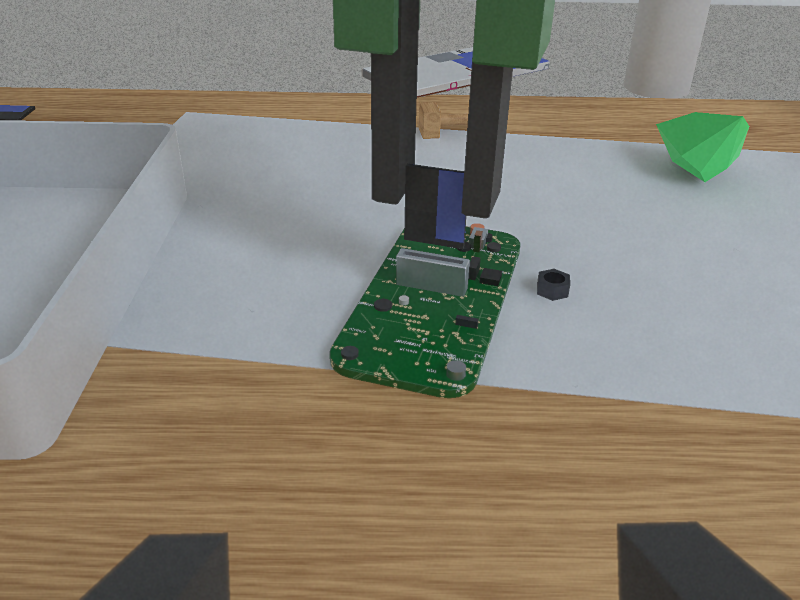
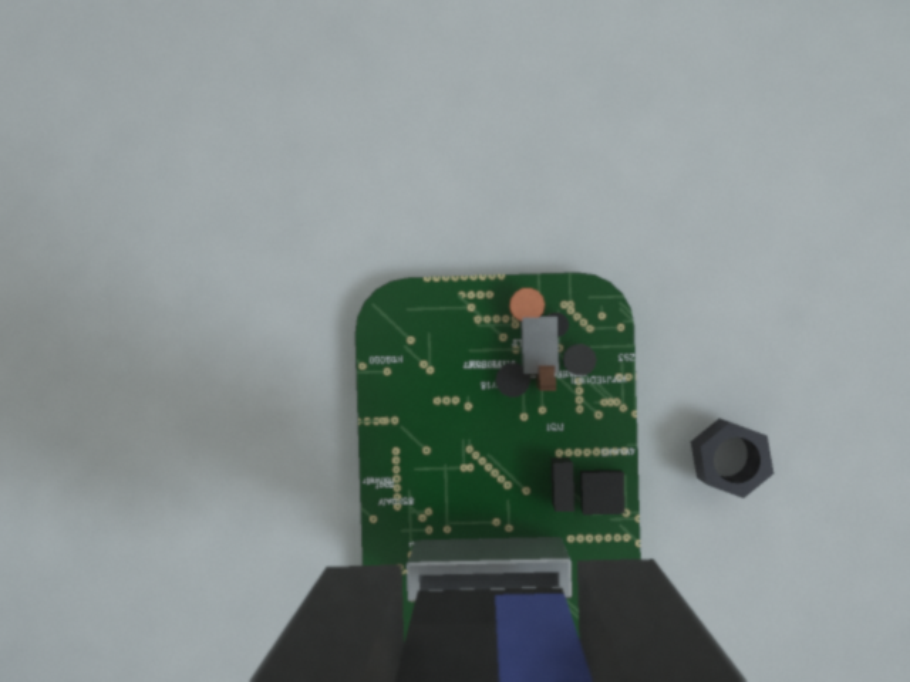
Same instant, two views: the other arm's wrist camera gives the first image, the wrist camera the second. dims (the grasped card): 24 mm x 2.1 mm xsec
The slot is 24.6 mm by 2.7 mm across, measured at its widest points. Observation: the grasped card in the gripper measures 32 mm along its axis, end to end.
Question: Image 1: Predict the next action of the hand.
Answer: It's lined up and straight, so guide it straight in.
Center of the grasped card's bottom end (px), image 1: [433, 243]
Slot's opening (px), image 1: [433, 257]
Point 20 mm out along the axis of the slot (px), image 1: [435, 212]
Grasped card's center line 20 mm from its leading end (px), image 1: [436, 197]
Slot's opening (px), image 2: [489, 580]
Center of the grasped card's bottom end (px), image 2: [490, 594]
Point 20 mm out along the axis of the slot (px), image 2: [490, 628]
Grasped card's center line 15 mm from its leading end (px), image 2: [491, 632]
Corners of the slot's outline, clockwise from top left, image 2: [418, 574], [559, 571], [559, 586], [419, 590]
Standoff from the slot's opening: 7 mm
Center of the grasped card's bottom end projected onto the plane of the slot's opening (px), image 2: [489, 581]
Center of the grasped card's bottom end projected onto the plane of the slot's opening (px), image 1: [433, 257]
